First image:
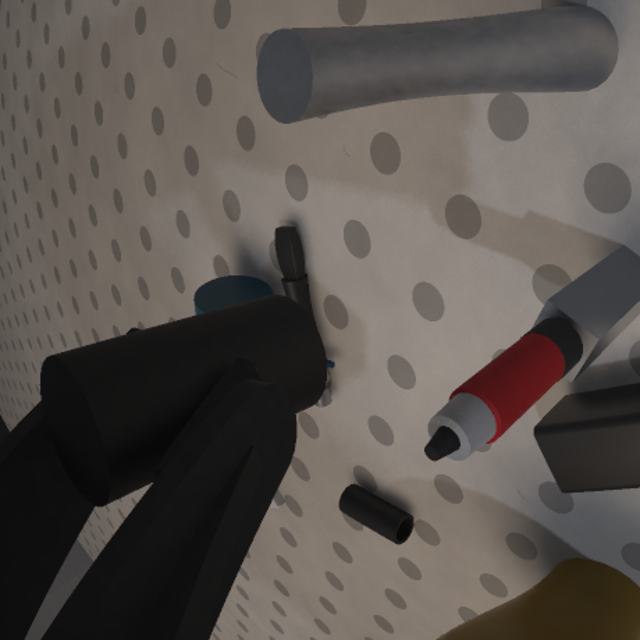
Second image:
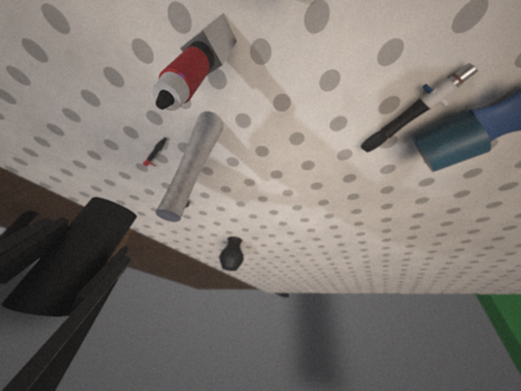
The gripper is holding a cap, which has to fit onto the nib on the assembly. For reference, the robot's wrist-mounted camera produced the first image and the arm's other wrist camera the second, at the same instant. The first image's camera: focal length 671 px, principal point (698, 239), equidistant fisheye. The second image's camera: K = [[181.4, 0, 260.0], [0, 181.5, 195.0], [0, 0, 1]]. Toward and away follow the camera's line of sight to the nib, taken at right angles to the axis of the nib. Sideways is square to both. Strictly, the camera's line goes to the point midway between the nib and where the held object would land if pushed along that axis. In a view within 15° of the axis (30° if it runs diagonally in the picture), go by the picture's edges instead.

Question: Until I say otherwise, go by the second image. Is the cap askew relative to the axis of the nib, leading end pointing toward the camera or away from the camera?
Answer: toward
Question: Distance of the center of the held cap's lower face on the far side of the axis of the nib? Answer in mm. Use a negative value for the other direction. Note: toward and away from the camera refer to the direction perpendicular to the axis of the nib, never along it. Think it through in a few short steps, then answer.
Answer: The second image: leading end at (116, 207), nib at (160, 105)
The first image: leading end at (287, 352), nib at (431, 453)
Let g be the gap along the axis, d the offset away from the second image's camera, and s the offset to the right in the second image
s ≈ 8.1 mm
In the second image it looks 41.9 mm out along the axis: 0.65 g + 0.76 d - 0.06 s = 41.9
In the first image it looks 7.1 mm out along the axis: 0.8 g - 0.52 d + 0.3 s = 7.1
Solving: g = 27.1 mm, d = 32.6 mm
=> 32.6
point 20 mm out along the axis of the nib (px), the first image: (363, 513)
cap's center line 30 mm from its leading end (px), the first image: (107, 419)
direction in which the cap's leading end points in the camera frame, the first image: [0.21, -0.12, 0.97]
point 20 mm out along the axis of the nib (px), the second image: (131, 138)
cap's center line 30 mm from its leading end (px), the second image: (53, 290)
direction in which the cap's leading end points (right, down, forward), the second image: [0.25, -0.83, 0.50]
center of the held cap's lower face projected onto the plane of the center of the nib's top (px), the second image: (148, 161)
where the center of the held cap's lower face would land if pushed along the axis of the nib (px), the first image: (408, 286)
